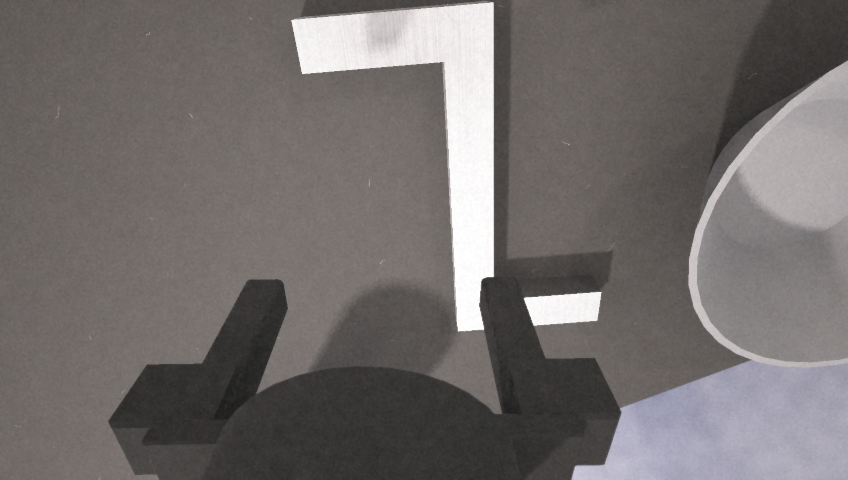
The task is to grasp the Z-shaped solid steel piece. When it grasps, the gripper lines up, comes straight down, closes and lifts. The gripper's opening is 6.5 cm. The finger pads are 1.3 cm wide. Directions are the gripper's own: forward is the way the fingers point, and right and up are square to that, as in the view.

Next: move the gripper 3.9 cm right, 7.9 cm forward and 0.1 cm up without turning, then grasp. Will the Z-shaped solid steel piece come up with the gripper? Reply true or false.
true

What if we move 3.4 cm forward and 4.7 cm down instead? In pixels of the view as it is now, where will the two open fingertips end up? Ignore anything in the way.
(319, 332) and (462, 330)

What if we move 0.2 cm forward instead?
(288, 289) and (478, 287)

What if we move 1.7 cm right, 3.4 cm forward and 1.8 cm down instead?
(351, 278) and (505, 277)

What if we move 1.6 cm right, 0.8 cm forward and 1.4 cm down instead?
(342, 309) and (518, 307)
